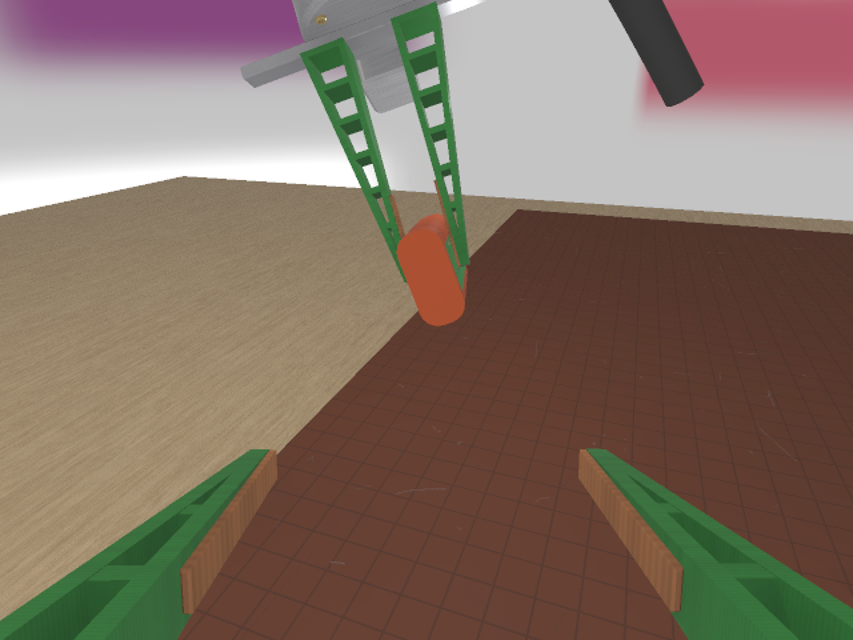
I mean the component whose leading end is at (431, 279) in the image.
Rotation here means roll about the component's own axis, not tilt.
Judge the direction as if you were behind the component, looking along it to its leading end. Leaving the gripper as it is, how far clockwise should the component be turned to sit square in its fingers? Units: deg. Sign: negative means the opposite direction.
-3
